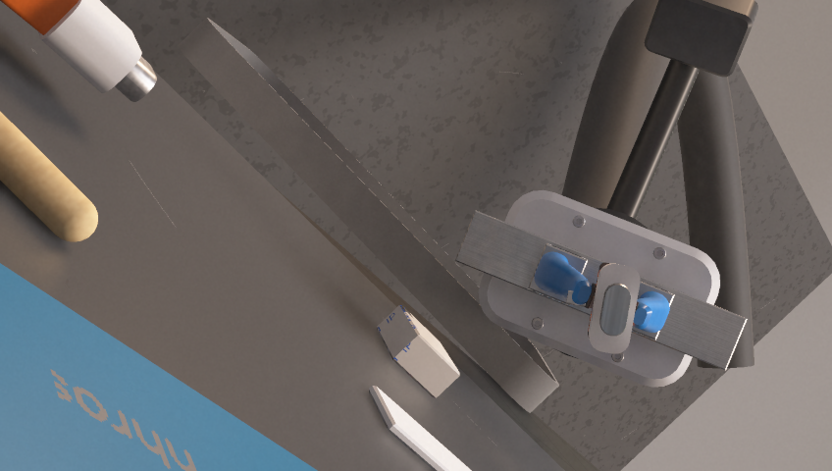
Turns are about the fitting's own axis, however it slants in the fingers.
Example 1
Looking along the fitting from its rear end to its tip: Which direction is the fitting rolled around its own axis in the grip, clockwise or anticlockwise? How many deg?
Clockwise, 11.9 degrees
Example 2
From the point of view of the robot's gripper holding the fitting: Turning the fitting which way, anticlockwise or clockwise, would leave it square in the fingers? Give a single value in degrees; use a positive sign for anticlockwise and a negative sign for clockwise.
11.9
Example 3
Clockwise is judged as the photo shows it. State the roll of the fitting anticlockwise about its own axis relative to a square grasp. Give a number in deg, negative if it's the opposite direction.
11.9
